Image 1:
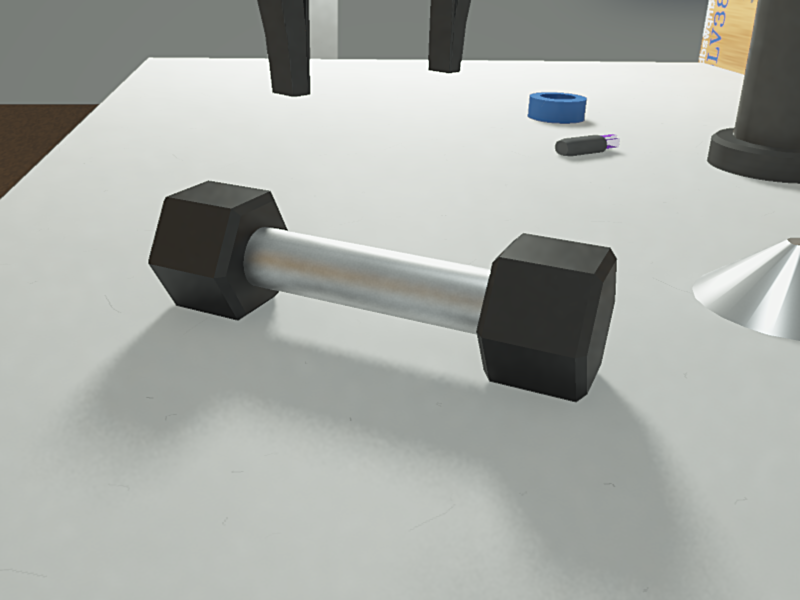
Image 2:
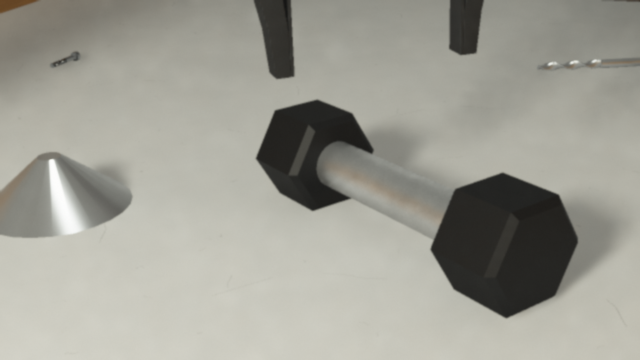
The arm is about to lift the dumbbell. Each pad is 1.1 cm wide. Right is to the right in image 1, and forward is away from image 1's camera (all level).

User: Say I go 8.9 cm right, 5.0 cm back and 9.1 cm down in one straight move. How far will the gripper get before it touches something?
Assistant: About 9.2 cm
